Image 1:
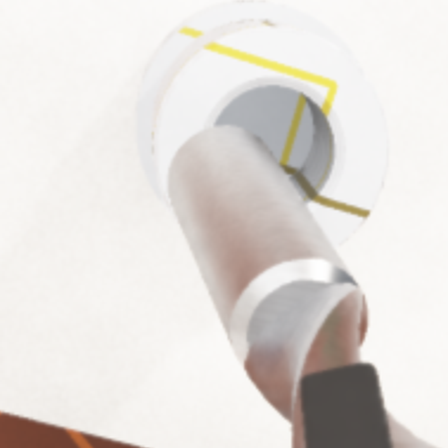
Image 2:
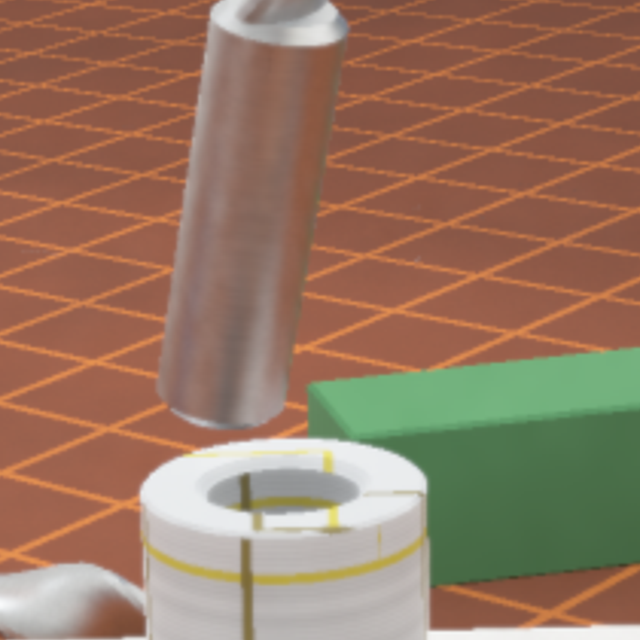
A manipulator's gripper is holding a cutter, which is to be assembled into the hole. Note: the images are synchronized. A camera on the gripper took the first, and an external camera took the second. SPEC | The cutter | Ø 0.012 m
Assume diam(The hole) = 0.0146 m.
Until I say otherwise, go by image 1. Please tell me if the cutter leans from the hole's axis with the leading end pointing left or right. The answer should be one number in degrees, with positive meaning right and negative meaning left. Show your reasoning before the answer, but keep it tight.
Leading end at [220, 177]
30 mm back along its center line: [280, 289]
If it were straight, that would be at [240, 228]
The difference has a component of 40.3 px right
At about 11.34 px/mm, that's 40.3 / 11.34 = 3.6 mm
Its tail end leans asin(3.6 / 30) = 7° that way, so its leading end points left
Final answer: -7
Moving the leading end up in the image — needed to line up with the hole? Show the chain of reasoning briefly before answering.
Leading end at [220, 177], hole at [272, 152]
Gap along the axis ≈ 9.1 mm
Pushed straight in, it lands at [216, 166]
Its miss has a component of 12.3 px down in the image
Scale that way ≈ 9.03 px/mm
Offset = 12.3 / 9.03 = 1.4 mm
Final answer: yes
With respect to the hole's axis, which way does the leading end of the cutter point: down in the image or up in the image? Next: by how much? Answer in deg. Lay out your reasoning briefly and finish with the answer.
Leading end at [220, 177]
30 mm back along its center line: [280, 289]
If it were straight, that would be at [240, 228]
The difference has a component of 63.3 px down in the image
At about 11.31 px/mm, that's 63.3 / 11.31 = 5.6 mm
Its tail end leans asin(5.6 / 30) = 11° that way, so its leading end points up in the image
Final answer: 11° up
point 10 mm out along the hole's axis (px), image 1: [281, 165]
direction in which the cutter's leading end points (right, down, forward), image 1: [-0.21, -0.54, 0.81]
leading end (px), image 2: [218, 405]
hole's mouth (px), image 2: [282, 483]
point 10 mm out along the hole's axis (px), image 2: [280, 383]
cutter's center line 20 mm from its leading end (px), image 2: [250, 208]
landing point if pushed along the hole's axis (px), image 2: [221, 497]
